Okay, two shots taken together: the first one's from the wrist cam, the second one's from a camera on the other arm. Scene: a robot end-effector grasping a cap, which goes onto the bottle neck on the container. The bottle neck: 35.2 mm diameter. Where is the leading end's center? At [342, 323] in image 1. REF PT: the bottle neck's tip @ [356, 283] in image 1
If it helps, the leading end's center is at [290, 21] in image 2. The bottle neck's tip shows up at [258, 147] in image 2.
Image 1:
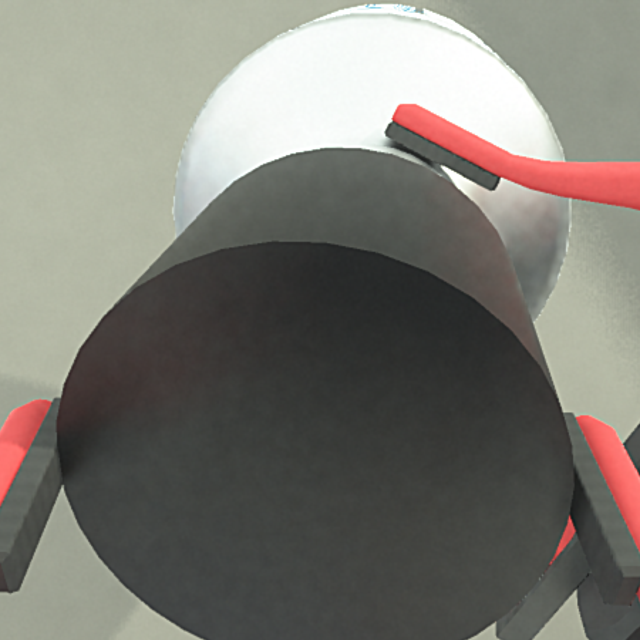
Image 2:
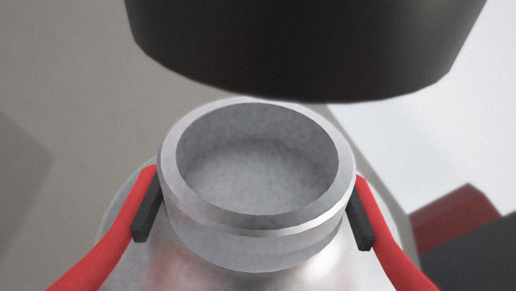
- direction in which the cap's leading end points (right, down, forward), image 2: [-0.06, 0.75, 0.66]
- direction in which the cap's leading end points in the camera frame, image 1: [0.11, -0.45, 0.88]

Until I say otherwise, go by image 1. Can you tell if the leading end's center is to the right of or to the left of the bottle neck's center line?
left

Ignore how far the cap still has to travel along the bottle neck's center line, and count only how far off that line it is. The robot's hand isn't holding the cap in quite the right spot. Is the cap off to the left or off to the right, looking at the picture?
It's off to the left.
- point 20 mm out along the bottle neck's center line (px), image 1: [344, 343]
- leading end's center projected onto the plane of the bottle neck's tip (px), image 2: [274, 142]

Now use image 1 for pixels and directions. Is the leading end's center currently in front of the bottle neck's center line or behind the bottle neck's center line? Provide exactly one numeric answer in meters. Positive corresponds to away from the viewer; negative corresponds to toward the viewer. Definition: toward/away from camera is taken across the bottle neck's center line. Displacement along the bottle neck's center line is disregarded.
-0.0034

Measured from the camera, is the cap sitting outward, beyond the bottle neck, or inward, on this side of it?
Inward
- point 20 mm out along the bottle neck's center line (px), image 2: [266, 37]
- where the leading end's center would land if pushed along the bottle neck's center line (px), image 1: [356, 260]
